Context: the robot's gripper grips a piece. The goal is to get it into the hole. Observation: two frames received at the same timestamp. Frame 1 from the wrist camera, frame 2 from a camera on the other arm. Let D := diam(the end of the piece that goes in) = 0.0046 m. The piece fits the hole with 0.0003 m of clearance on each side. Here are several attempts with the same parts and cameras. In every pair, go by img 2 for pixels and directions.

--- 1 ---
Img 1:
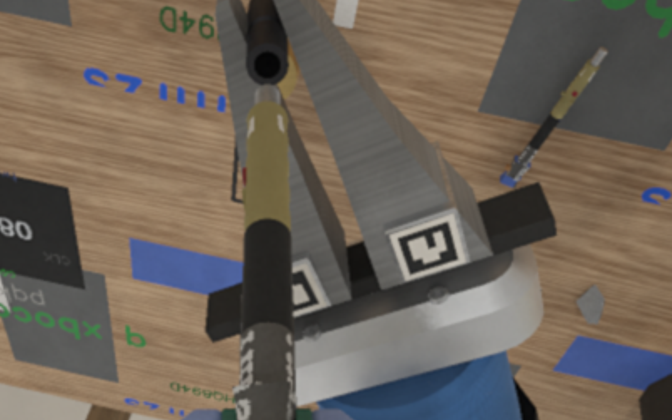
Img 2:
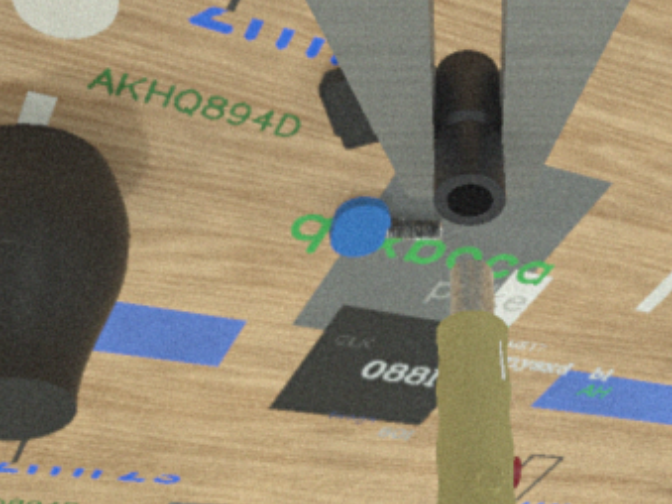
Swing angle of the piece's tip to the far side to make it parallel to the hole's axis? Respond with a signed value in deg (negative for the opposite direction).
0
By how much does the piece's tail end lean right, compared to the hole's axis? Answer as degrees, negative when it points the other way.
0
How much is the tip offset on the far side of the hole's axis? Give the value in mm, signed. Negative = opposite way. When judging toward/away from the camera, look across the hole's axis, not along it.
0.0
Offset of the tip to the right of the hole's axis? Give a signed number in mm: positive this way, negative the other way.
0.0
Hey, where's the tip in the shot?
[471, 273]
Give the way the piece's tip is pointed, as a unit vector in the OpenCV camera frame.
[-0.01, -0.72, 0.69]

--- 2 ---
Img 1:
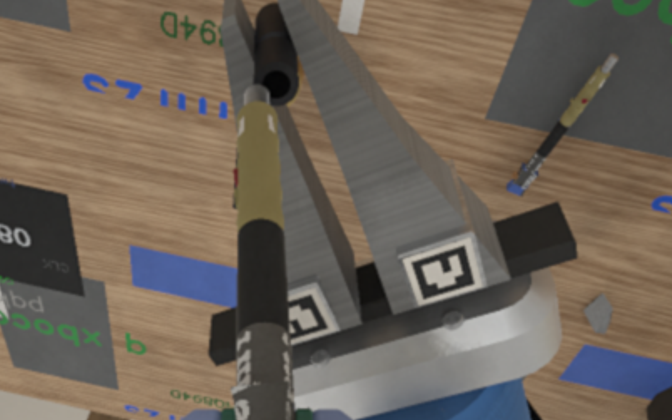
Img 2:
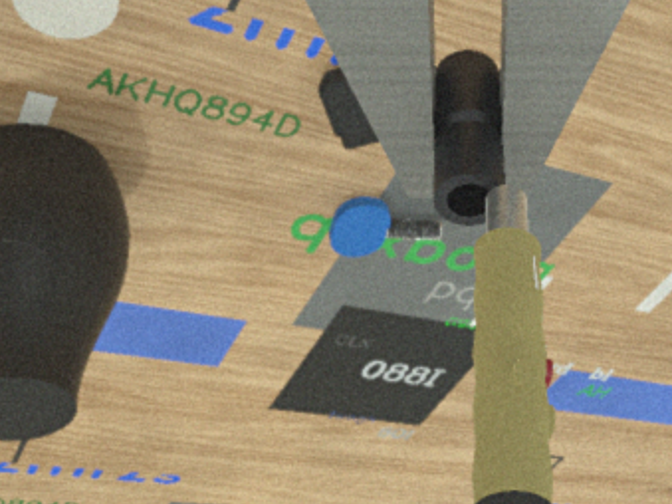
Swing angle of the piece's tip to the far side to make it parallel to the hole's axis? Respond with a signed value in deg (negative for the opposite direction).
-1
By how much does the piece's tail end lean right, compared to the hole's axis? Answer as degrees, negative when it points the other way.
-1
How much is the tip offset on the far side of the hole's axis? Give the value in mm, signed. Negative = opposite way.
-0.3
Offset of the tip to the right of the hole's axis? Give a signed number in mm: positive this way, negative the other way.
4.1
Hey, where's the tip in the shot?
[506, 198]
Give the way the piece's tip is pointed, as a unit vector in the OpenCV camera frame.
[0.01, -0.71, 0.70]

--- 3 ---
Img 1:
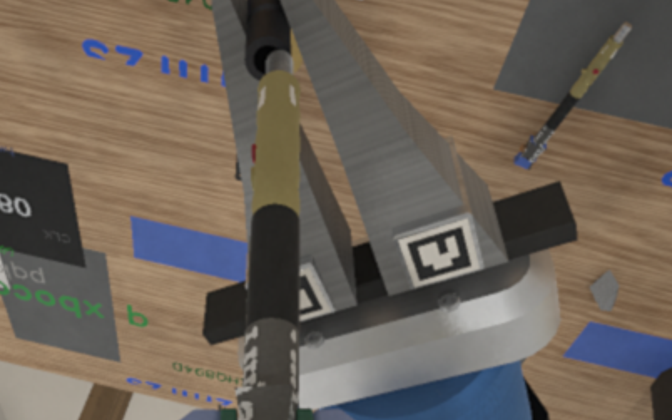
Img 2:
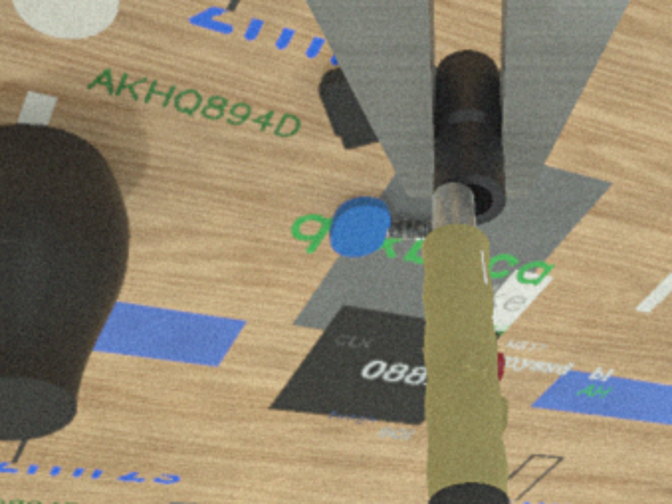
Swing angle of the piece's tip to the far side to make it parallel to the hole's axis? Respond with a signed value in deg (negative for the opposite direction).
-2
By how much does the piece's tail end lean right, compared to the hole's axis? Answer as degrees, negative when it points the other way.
2
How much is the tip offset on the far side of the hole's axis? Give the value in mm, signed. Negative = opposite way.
-1.0
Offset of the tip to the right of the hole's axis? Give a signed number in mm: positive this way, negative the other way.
-1.8
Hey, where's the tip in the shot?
[453, 197]
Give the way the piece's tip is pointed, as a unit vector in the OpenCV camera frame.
[-0.04, -0.69, 0.72]

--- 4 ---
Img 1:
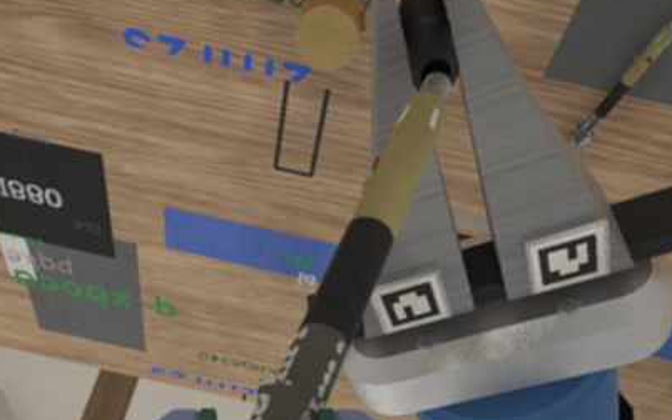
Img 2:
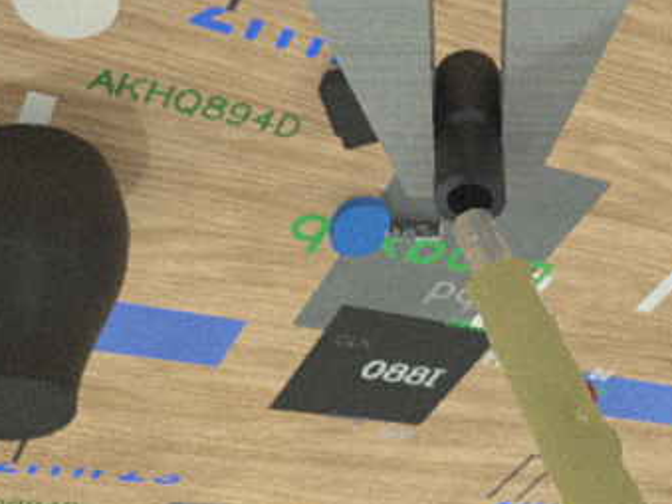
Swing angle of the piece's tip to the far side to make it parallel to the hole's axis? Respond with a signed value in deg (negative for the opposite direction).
9
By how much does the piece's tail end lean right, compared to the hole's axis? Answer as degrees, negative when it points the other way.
20
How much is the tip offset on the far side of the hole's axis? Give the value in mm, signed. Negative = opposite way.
0.0
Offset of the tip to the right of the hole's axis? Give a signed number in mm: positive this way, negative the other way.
0.1
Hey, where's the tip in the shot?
[471, 221]
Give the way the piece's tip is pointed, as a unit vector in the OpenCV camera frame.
[-0.36, -0.76, 0.54]

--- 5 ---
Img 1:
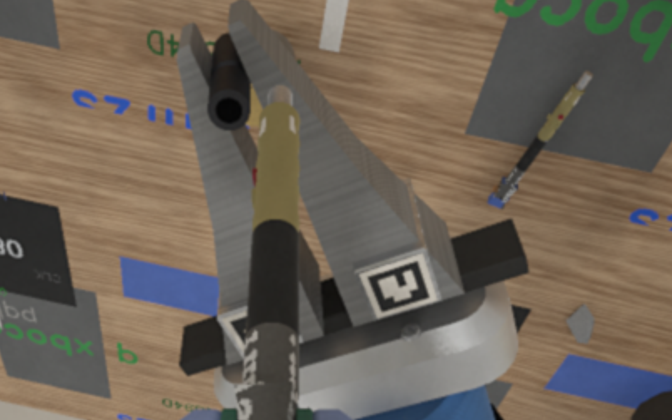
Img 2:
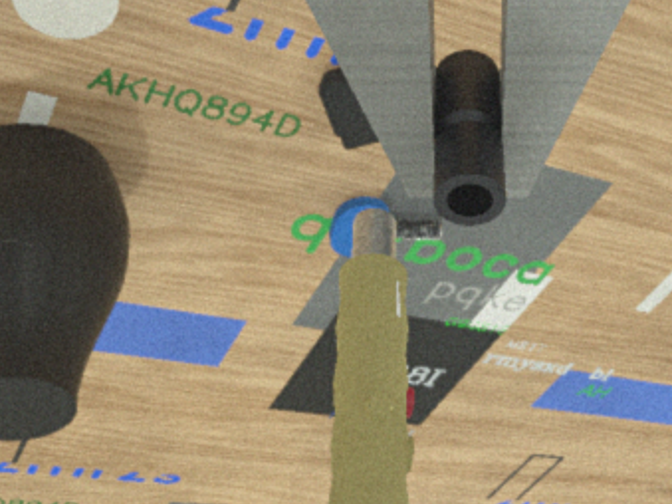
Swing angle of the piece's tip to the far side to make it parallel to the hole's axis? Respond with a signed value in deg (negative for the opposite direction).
0
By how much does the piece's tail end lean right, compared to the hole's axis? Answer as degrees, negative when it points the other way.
2
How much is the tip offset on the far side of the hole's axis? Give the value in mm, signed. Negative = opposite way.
0.6
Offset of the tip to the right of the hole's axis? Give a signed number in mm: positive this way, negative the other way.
-10.5
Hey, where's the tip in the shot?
[374, 221]
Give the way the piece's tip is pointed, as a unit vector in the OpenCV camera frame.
[-0.05, -0.72, 0.69]
